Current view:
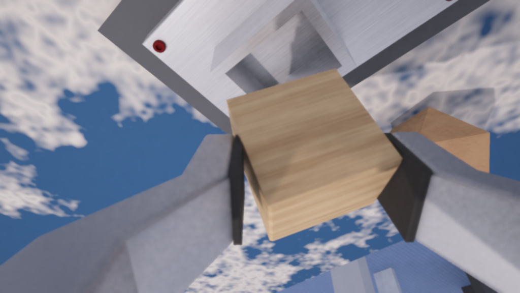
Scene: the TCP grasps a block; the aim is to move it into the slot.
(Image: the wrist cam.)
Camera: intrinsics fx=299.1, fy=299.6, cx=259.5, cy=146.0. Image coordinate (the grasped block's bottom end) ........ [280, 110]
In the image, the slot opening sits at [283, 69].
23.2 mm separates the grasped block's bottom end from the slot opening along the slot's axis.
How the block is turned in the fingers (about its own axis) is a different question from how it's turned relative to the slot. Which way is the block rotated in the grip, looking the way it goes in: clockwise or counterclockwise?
counterclockwise

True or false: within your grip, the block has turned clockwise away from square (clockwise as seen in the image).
False

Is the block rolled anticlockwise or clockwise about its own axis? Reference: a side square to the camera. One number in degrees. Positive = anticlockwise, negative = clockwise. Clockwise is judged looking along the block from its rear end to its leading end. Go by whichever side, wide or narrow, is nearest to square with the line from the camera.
-18

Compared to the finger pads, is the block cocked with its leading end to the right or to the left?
left

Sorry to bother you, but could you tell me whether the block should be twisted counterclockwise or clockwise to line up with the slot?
Counterclockwise

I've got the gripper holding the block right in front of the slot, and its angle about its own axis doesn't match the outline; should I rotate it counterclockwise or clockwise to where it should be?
Rotate it 36° counterclockwise.

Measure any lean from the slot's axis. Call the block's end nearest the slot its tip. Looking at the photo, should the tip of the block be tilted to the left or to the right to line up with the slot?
To the right.

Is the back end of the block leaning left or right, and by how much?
Right, 16°

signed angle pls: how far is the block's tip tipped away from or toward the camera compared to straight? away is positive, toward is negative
-14°

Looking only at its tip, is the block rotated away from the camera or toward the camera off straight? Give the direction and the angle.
Toward the camera, 14°

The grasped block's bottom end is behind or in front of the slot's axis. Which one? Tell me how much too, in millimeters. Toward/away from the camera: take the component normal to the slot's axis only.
behind, 1.9 mm

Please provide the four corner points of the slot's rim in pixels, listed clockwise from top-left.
[224, 73], [301, 10], [342, 65], [269, 115]

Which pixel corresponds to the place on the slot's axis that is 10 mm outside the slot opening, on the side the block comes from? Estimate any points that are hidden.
[285, 83]

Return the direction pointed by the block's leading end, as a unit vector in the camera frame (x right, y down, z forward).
[-0.33, -0.77, 0.54]

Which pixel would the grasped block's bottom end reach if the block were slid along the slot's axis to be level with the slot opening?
[276, 75]

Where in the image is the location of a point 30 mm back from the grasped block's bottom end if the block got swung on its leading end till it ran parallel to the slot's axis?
[288, 178]
